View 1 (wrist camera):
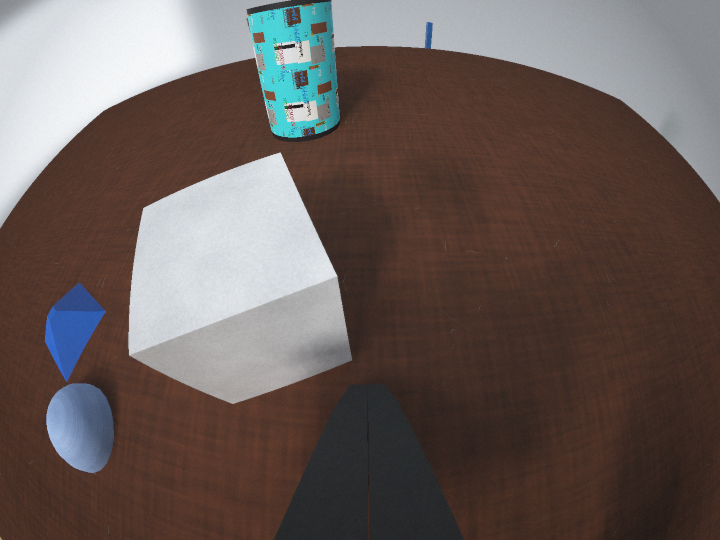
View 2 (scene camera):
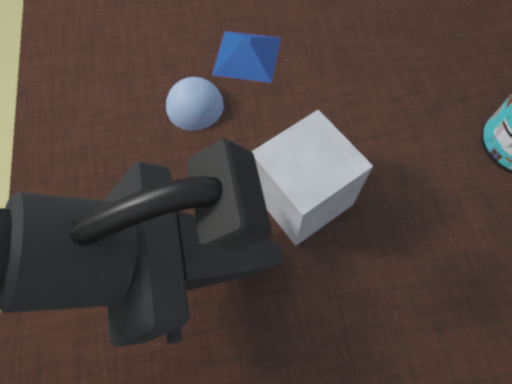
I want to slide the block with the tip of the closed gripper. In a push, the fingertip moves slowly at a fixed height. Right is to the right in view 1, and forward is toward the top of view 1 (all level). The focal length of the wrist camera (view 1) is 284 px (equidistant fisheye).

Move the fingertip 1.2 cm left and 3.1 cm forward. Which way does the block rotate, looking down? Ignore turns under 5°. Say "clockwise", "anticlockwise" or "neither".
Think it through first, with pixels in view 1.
The push goes from (367, 392) to (340, 323).
In view 1, it goes mostly up.
The center of mass is at (247, 290). Projected to the push's height, it's at (267, 320).
The push's line passes right of the center of mass.
Pushing up, right of the center of mass, turns it counterclockwise.
Answer: anticlockwise

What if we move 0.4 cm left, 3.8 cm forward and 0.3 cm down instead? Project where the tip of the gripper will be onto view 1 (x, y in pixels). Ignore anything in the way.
(358, 311)

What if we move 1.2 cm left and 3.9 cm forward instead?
(341, 307)
